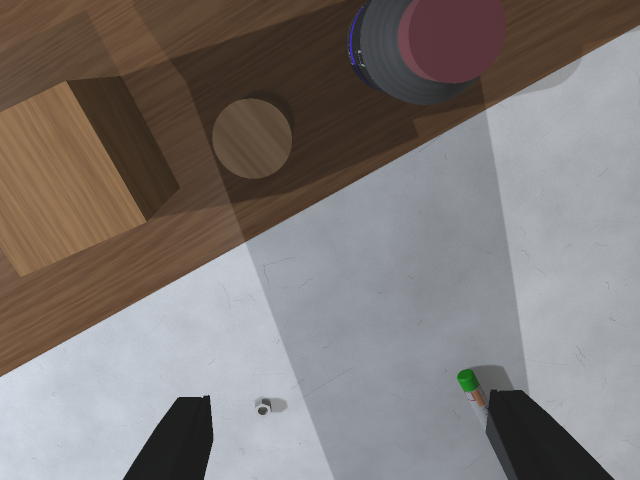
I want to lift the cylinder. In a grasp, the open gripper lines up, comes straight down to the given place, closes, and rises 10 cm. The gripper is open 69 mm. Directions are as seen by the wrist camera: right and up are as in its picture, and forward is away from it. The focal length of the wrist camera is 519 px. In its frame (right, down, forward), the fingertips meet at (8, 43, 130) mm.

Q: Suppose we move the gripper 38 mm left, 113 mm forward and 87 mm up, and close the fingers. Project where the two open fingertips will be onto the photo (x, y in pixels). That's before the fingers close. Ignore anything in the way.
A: (180, 147) and (328, 146)

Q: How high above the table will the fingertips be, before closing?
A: 34 mm

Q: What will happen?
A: It's held firmly, and lifts cleanly.

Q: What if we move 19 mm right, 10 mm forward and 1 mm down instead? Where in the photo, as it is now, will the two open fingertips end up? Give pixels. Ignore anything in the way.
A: (291, 405) and (545, 400)

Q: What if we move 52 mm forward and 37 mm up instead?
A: (243, 259) and (439, 256)

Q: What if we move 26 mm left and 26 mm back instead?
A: (52, 462) and (399, 454)

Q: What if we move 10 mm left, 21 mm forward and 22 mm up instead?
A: (191, 316) and (428, 312)

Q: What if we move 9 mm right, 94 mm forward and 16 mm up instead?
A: (277, 305) and (437, 302)

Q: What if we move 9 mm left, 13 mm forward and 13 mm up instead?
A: (188, 352) and (438, 347)
